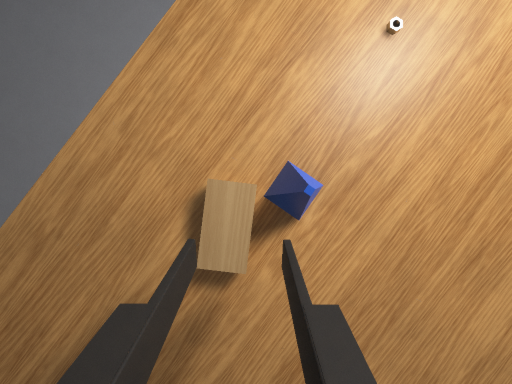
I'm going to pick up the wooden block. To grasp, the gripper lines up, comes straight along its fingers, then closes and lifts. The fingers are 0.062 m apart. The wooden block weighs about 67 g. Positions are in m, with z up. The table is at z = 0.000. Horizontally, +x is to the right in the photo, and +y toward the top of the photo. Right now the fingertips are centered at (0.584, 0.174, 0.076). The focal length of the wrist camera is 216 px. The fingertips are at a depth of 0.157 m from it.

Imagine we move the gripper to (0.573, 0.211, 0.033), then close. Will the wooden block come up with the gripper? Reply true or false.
false

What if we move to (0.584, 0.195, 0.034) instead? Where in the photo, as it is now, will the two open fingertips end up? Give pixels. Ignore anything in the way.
(208, 216) and (276, 217)

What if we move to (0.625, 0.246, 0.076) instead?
(253, 153) and (338, 154)

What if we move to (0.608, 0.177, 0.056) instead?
(233, 242) and (308, 242)

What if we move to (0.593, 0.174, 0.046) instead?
(216, 242) and (288, 243)

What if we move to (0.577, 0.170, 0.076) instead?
(187, 258) and (272, 259)

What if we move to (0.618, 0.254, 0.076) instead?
(243, 142) and (328, 143)

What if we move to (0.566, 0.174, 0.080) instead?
(169, 254) and (257, 254)

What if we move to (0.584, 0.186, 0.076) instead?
(196, 236) and (282, 237)
